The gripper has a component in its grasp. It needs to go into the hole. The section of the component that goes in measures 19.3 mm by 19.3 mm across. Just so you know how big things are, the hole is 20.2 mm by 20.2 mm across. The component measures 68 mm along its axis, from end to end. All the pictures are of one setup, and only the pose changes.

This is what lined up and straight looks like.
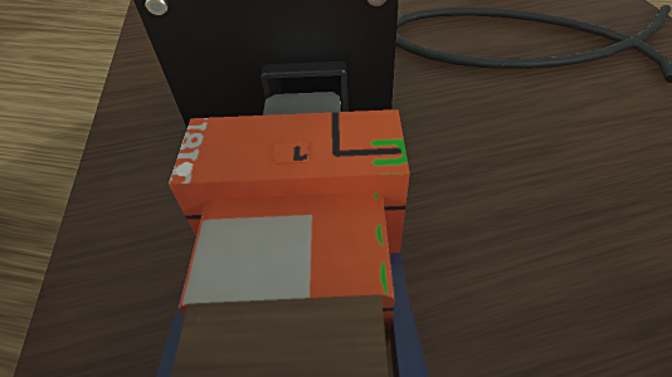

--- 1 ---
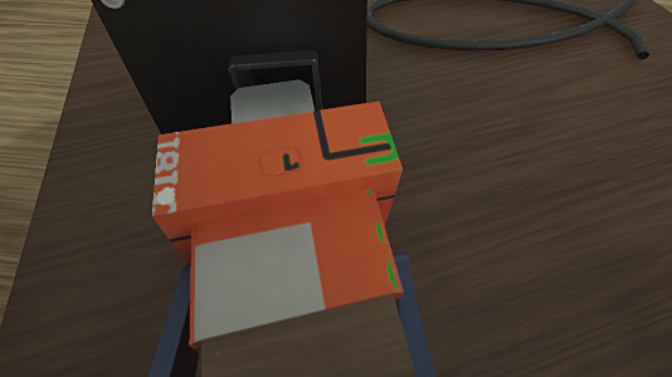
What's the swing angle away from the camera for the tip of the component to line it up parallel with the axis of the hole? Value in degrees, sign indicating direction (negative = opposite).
4.8

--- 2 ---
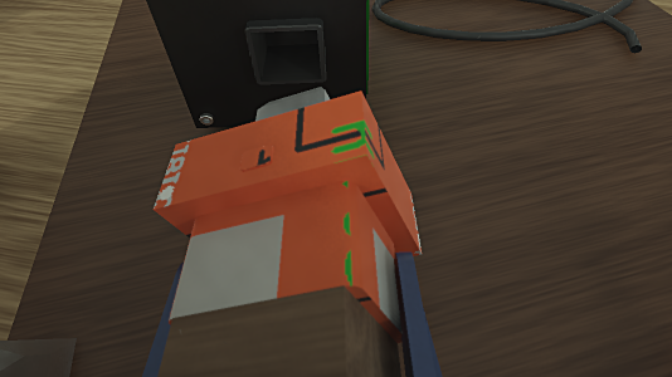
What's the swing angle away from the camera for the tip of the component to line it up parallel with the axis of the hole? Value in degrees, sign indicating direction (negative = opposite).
0.0

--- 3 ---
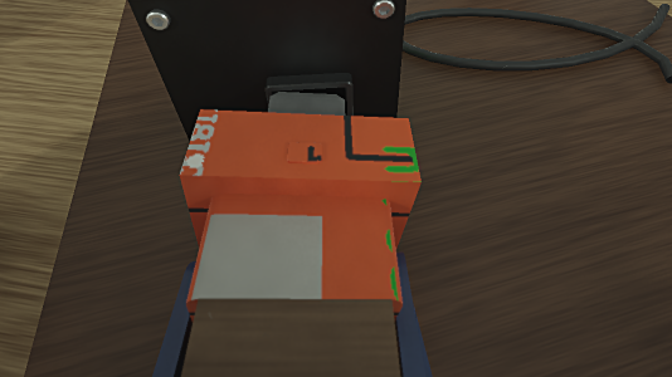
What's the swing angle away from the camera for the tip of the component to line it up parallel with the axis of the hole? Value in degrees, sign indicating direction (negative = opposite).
-0.9

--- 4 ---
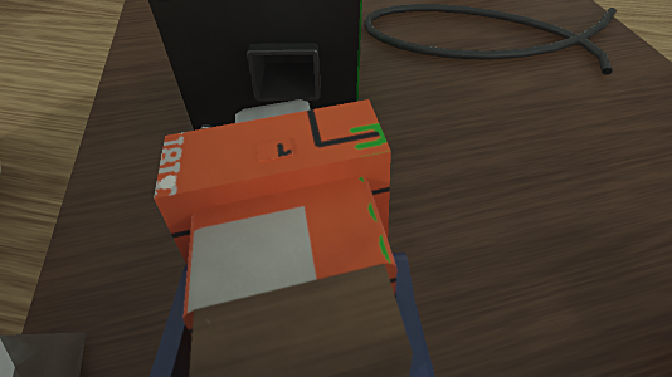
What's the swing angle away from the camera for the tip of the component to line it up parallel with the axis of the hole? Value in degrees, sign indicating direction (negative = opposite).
-7.7

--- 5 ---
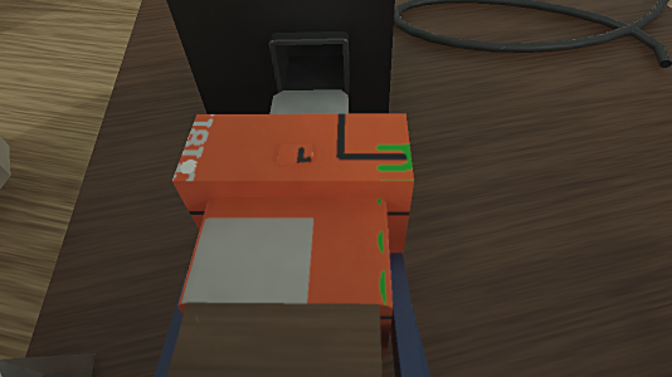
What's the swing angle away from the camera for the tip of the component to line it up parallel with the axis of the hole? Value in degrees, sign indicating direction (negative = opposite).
1.8

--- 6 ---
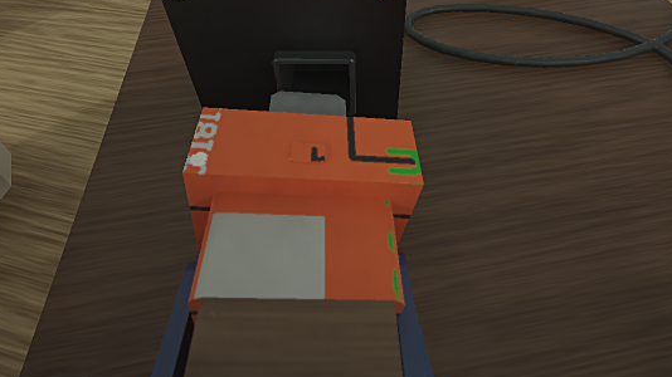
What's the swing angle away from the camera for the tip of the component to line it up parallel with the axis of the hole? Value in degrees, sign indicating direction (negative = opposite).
-1.7

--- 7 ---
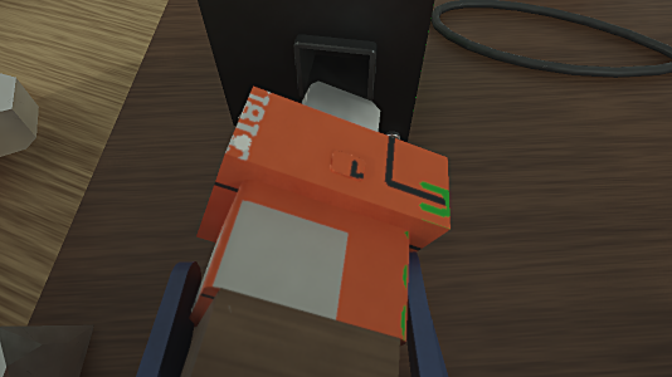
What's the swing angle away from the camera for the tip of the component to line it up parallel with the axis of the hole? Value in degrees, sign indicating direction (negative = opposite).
-0.1
